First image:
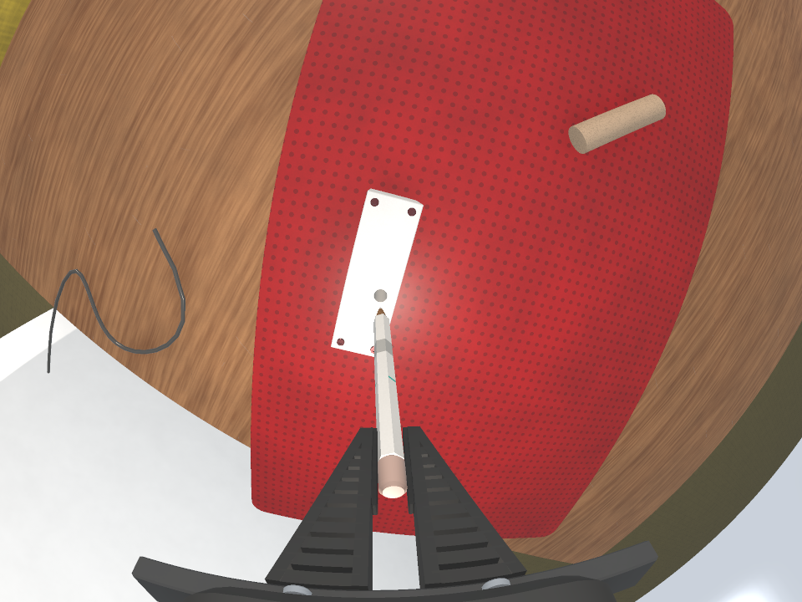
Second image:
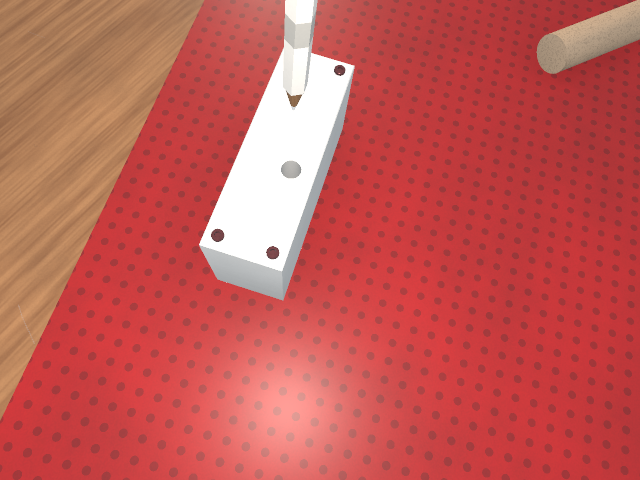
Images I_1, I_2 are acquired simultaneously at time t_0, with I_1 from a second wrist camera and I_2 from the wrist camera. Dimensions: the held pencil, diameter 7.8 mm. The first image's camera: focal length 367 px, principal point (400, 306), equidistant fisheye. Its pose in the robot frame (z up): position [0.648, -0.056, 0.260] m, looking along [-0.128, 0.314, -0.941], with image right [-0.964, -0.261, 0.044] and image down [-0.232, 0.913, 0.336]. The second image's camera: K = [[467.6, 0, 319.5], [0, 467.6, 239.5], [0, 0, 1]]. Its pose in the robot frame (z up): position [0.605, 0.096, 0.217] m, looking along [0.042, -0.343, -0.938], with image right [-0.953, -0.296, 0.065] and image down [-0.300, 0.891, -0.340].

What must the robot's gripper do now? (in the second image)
Tilt the held pencil's back end 6.3° away from the viewer, pivoting on its leading end. Shift the held pencil 4.8 mm toward the viewer. Then guide it straight in.
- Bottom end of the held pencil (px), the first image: (380, 307)
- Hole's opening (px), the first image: (380, 295)
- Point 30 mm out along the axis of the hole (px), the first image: (380, 313)
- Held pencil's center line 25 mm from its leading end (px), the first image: (381, 331)
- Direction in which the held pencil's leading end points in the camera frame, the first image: [-0.08, -0.44, 0.90]
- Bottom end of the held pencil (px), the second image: (293, 109)
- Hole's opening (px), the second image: (291, 169)
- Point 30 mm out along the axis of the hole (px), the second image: (291, 127)
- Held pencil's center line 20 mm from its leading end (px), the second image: (295, 75)
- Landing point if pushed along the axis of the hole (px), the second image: (292, 159)
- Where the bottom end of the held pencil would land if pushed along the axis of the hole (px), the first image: (380, 288)
